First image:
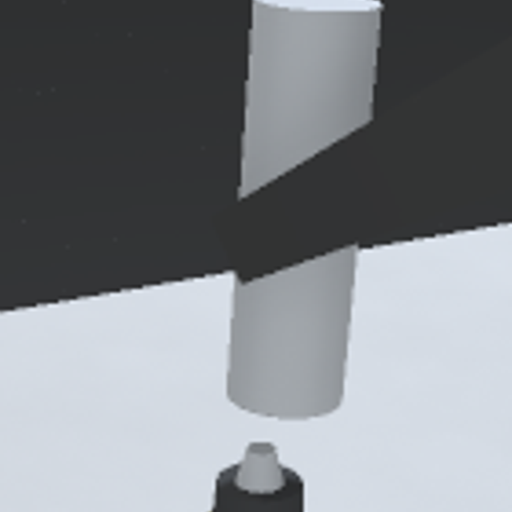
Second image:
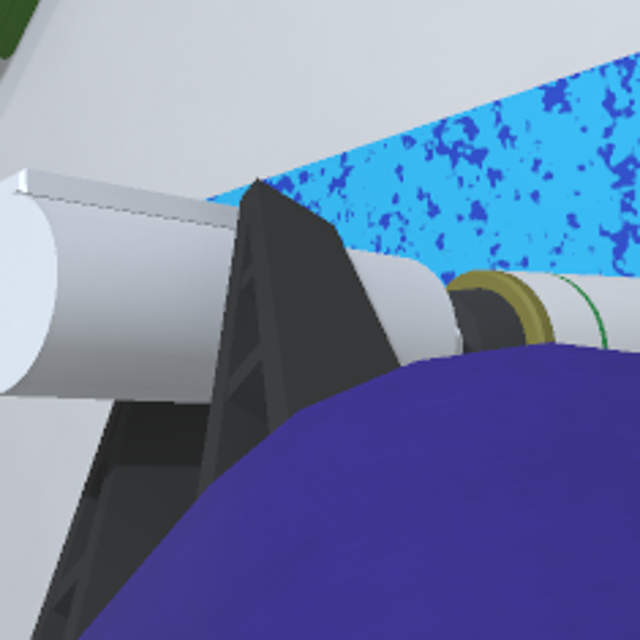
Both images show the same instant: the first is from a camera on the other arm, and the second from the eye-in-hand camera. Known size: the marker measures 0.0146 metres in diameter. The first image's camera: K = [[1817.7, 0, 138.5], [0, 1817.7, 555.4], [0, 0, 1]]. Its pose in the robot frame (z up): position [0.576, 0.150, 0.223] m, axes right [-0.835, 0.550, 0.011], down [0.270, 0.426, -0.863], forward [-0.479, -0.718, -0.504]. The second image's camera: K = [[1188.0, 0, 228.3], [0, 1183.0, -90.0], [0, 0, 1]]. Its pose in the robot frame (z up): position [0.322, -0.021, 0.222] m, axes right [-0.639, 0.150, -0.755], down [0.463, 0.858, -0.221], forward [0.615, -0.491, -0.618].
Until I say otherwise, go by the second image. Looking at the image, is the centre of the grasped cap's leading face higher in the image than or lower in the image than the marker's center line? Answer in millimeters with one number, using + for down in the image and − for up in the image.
-2
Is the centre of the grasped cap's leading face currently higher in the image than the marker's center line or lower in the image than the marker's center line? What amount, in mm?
2 mm higher
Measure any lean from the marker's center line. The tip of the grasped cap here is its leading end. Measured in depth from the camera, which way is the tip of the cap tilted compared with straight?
Away from the camera
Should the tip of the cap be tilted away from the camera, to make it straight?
No
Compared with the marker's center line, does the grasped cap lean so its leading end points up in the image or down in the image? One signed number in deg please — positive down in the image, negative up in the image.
3
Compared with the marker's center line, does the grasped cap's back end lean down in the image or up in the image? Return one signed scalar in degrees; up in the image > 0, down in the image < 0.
3
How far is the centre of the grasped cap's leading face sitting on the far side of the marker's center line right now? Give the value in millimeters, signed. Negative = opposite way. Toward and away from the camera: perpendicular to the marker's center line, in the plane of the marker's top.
-4
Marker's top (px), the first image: [261, 448]
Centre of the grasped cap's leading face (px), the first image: [284, 397]
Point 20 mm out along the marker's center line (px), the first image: [267, 325]
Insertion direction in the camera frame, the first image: [-0.01, 0.86, 0.50]
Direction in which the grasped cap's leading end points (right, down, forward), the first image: [-0.04, 0.90, 0.44]
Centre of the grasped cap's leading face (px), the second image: [398, 331]
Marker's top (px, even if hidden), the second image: [411, 345]
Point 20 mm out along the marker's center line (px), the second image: [298, 346]
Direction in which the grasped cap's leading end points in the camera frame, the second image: [0.71, 0.29, 0.64]
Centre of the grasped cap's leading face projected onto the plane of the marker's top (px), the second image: [436, 332]
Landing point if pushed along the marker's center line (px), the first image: [281, 439]
